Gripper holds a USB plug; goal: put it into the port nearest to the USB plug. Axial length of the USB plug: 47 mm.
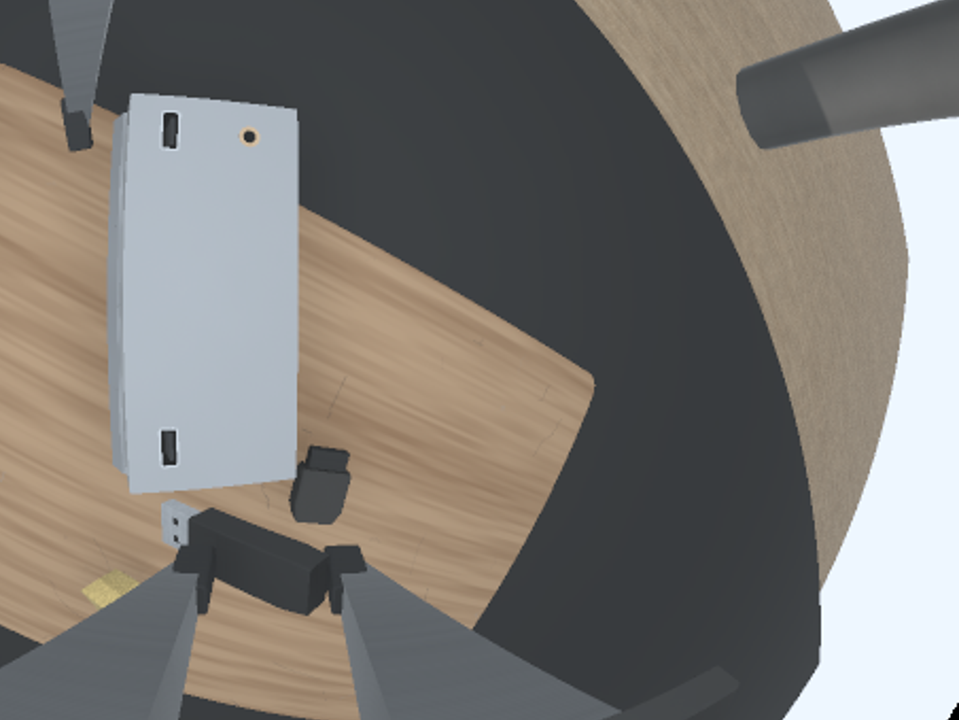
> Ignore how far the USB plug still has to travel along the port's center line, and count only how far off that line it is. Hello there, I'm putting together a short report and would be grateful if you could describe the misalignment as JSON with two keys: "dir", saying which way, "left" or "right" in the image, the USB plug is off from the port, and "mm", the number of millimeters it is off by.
{"dir": "left", "mm": 9}
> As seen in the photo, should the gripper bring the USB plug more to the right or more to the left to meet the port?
It should bring it more to the right.
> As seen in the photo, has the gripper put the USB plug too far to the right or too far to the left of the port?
It has put it too far to the left.
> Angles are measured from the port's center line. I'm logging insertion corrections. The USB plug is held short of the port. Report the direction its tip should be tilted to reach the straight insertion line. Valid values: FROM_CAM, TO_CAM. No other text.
FROM_CAM
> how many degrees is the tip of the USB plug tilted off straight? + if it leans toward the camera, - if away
+15°
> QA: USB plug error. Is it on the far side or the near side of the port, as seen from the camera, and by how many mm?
Far side, 7 mm
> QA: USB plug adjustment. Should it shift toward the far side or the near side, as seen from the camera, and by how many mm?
Near side, 7 mm
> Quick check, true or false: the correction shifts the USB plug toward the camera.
True
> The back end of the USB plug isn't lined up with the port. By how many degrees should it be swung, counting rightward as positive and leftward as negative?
-32°
